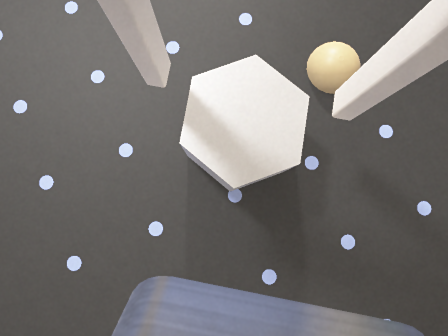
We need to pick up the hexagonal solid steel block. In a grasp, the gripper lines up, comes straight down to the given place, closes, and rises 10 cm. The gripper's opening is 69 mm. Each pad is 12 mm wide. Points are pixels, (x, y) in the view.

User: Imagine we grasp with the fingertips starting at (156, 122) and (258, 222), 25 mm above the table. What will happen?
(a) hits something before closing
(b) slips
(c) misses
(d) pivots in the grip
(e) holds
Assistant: b
